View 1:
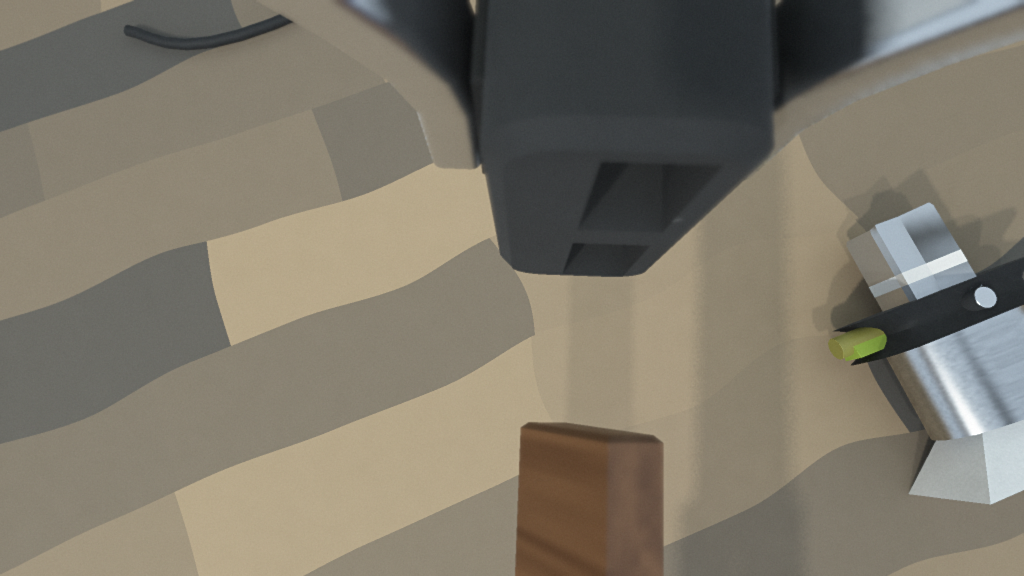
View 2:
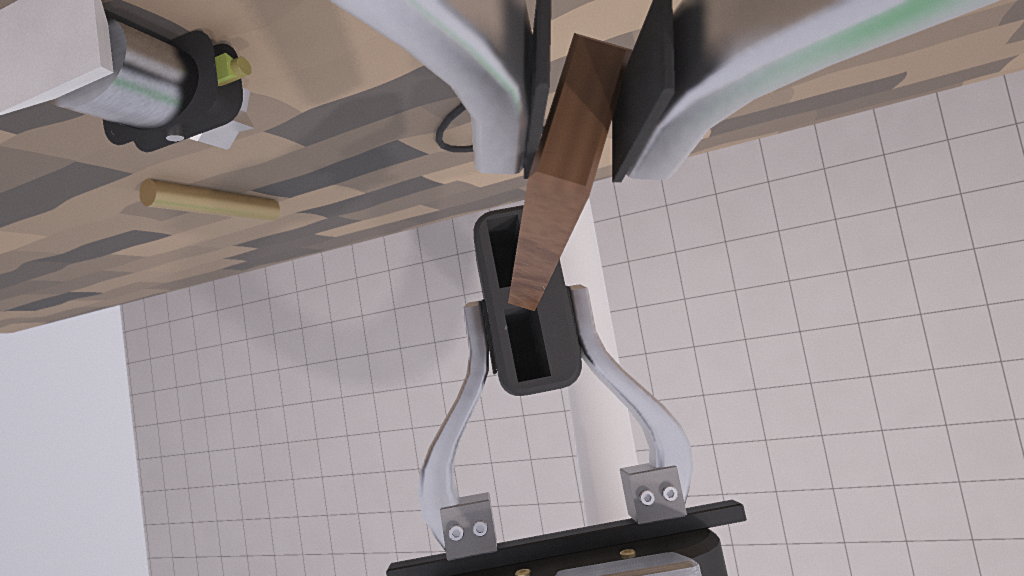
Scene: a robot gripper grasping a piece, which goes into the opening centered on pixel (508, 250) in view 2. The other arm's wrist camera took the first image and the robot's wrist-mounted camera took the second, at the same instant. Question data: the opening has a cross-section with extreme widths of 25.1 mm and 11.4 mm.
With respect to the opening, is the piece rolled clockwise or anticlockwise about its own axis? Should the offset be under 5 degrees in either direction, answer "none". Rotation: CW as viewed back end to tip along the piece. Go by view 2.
clockwise
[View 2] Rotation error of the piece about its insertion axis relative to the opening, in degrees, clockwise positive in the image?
+28
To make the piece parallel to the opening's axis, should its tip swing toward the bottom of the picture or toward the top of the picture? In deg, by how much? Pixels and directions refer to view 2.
0 degrees
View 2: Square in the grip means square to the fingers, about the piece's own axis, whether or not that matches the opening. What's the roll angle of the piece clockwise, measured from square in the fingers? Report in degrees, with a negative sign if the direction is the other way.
15
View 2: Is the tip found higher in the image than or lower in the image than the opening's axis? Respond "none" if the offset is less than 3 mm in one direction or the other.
lower
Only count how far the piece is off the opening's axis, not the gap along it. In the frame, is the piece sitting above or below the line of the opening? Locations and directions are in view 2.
Below
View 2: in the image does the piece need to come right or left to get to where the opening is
left
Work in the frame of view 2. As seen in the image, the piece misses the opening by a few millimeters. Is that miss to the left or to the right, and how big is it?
To the right, 6.2 mm
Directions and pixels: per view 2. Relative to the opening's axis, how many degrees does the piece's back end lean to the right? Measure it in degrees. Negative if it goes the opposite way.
0
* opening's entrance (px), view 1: (600, 261)
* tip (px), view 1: (585, 428)
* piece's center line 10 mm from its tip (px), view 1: (583, 504)
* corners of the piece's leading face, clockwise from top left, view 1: (528, 422), (566, 422), (653, 435), (609, 435)
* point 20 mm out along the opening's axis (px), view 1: (598, 382)
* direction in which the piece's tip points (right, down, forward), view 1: [0.04, -0.99, 0.16]
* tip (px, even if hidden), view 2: (531, 273)
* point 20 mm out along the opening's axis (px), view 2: (510, 235)
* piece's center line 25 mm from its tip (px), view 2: (537, 253)
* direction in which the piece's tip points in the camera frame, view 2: [-0.02, 0.19, 0.98]
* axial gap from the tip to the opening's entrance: 26.4 mm
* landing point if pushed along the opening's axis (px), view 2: (526, 289)
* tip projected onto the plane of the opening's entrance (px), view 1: (589, 240)
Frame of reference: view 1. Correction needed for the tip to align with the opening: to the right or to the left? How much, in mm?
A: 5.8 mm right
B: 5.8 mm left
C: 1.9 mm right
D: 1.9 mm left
C
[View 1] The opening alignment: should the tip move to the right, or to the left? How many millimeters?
1.9 mm right
